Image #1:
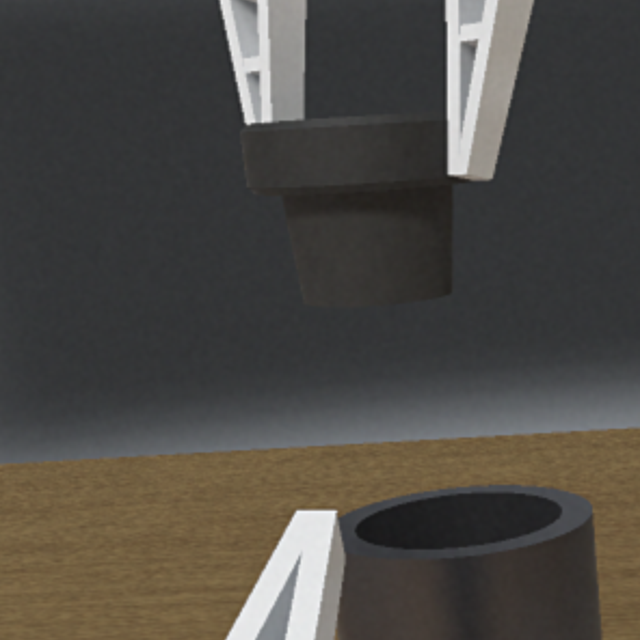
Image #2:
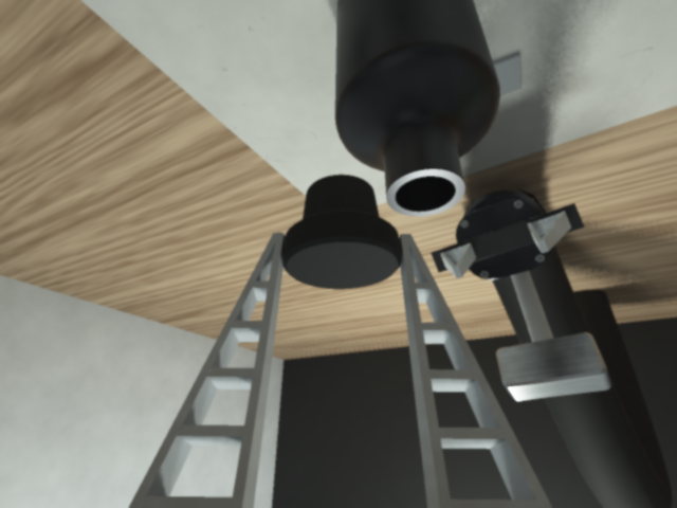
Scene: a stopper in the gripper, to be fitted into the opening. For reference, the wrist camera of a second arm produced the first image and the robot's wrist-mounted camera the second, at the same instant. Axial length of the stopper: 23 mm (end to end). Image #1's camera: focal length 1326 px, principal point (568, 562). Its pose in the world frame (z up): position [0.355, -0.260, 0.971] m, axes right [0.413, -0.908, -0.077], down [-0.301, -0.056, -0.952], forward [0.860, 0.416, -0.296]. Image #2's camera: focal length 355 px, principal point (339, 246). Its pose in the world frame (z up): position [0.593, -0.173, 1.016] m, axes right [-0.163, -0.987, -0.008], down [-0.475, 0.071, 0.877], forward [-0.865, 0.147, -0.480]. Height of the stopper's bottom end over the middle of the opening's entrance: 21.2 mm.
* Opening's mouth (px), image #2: (424, 195)
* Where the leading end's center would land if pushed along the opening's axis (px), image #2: (340, 143)
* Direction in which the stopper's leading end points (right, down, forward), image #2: [-0.02, -0.88, 0.47]
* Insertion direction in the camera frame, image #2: [0.01, -0.88, 0.48]
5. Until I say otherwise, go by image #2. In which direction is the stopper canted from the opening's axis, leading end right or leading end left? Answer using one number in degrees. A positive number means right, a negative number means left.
-1.6
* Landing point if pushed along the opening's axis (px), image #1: (396, 448)
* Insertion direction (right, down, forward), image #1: [0.08, 0.95, 0.30]
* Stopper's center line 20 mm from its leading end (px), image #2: (342, 257)
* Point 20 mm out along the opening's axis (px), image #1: (440, 339)
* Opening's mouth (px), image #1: (459, 518)
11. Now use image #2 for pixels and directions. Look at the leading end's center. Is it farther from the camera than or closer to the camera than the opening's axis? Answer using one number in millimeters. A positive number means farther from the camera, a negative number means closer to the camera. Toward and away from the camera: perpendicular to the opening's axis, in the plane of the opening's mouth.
-32
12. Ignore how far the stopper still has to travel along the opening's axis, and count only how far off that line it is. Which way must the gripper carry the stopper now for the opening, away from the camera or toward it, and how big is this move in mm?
Away from the camera, 32 mm.
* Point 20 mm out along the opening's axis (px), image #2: (430, 239)
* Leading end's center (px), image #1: (378, 296)
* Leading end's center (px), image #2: (340, 196)
